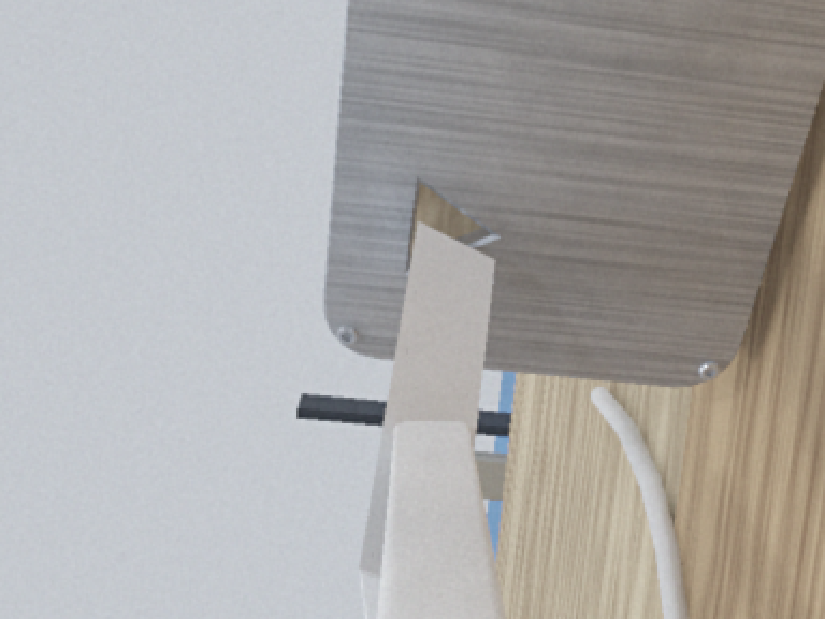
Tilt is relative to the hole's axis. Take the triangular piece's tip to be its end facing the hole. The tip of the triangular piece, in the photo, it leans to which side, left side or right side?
right
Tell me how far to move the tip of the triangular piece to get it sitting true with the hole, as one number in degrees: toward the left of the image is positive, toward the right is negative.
9°
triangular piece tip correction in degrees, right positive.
-9
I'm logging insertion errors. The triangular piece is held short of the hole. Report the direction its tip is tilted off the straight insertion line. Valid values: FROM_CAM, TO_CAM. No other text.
TO_CAM
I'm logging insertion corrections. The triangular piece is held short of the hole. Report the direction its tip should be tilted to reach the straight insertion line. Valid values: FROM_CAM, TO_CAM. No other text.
FROM_CAM
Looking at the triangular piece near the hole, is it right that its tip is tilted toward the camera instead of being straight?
Yes
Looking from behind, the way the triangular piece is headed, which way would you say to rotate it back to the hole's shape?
Clockwise.
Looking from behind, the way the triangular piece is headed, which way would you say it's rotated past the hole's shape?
Counterclockwise.
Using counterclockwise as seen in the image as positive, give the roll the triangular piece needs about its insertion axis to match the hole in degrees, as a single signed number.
-7
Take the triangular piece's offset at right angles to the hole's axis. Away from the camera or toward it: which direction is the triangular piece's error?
Away from the camera.
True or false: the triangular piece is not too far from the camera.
False
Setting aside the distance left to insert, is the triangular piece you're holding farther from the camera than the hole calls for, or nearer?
Farther
